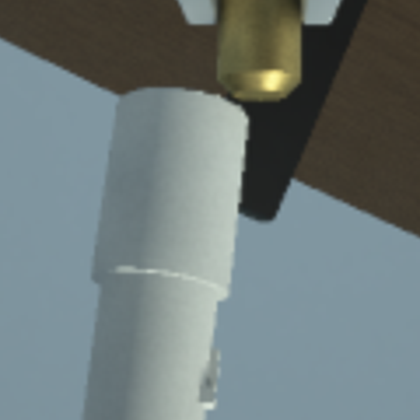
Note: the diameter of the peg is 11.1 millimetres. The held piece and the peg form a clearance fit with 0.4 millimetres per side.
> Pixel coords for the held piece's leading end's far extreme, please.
(182, 135)
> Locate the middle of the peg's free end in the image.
(259, 95)
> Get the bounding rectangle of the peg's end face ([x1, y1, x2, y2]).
[232, 89, 286, 100]
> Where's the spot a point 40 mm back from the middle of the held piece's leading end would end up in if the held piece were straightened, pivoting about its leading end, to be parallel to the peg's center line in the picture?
(179, 415)
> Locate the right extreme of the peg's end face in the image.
(286, 95)
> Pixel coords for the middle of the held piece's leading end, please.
(182, 112)
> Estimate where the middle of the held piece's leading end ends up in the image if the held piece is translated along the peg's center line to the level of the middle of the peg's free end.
(182, 98)
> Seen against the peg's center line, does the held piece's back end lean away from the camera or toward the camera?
toward
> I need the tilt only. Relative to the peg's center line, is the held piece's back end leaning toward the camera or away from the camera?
toward
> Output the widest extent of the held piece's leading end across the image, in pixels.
132 px
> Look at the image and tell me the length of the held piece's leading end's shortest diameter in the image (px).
47 px
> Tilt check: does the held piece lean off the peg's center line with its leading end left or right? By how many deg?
right, 6°
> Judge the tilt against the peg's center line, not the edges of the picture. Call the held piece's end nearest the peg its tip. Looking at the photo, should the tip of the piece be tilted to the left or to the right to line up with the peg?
To the left.
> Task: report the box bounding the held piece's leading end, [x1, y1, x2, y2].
[117, 86, 247, 136]
